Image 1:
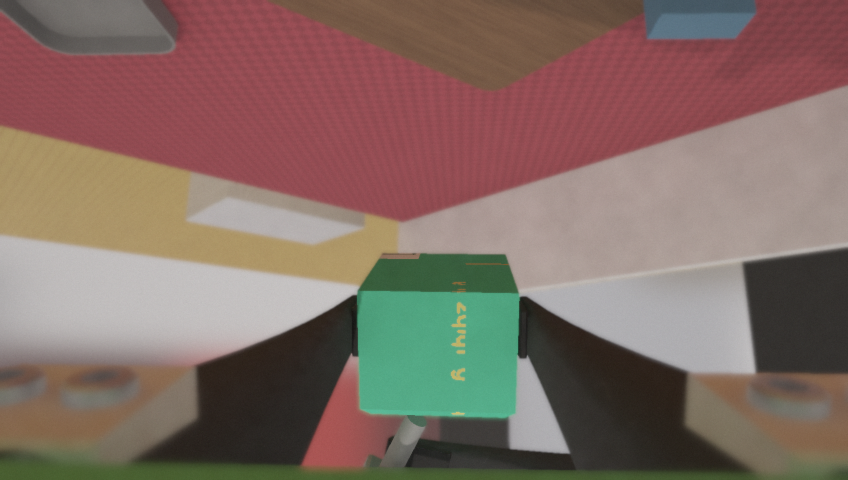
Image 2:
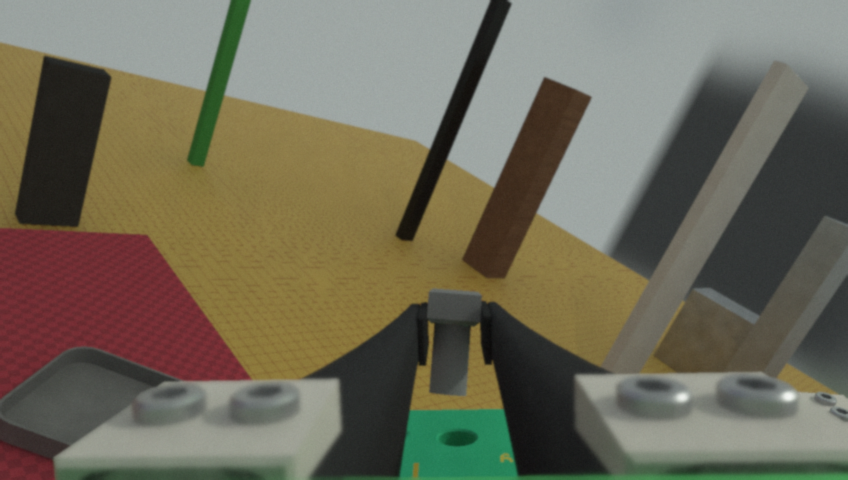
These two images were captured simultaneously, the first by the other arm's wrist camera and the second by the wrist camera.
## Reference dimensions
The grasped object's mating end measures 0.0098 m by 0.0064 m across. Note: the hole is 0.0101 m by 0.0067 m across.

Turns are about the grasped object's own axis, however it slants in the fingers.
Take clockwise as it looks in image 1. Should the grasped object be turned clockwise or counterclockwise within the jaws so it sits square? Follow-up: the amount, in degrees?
1.4 deg counterclockwise
